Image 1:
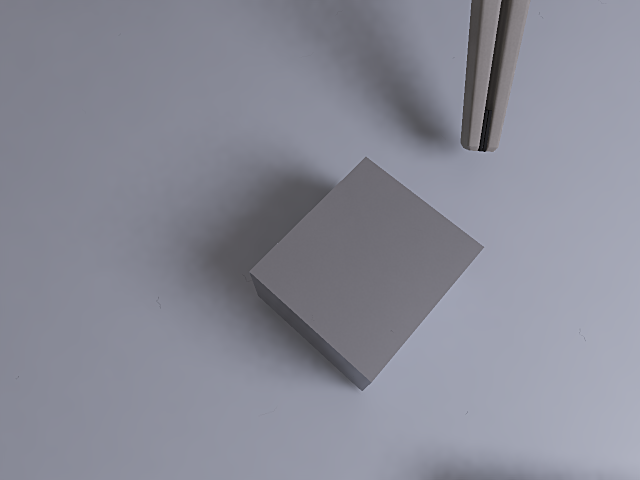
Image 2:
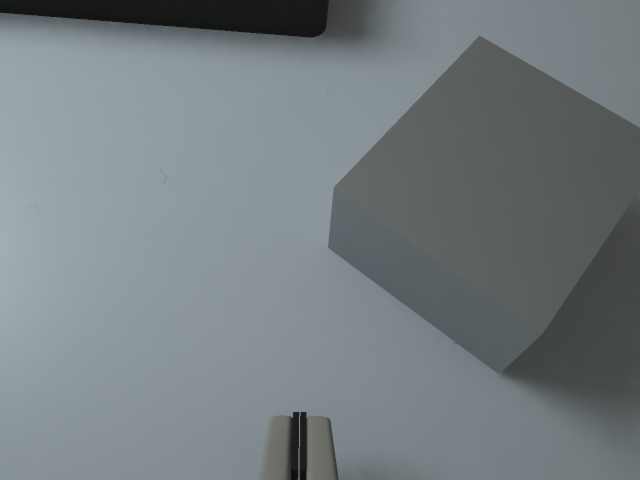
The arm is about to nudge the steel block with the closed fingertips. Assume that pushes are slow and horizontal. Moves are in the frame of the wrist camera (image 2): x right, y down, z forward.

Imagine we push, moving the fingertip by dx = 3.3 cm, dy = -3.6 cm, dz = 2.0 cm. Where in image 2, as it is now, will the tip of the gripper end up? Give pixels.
(441, 256)

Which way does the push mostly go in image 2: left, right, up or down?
up

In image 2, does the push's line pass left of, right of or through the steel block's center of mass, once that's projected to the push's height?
Through it

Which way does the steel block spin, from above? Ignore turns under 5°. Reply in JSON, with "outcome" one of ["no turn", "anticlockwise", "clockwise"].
{"outcome": "no turn"}
